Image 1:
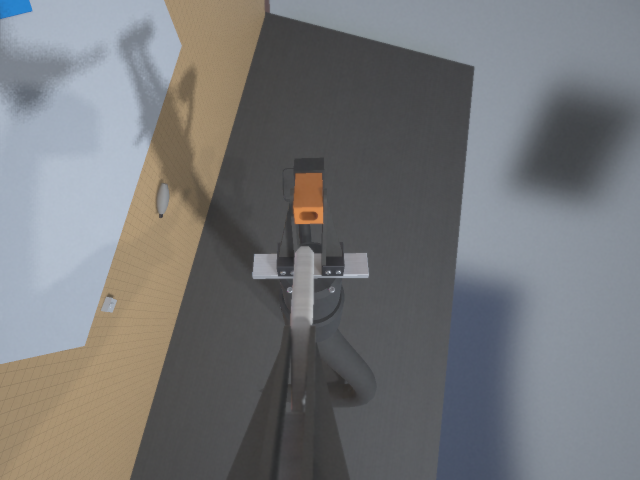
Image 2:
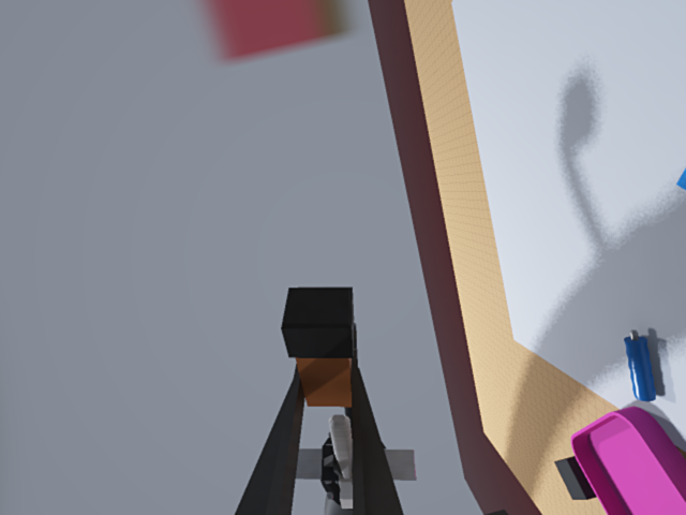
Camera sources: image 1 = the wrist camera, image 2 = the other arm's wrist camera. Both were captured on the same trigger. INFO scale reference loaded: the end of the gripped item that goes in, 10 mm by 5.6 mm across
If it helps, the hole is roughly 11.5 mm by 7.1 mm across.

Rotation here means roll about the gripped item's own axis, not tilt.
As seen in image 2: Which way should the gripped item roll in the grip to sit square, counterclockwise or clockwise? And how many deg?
0°
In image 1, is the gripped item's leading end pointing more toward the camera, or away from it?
away
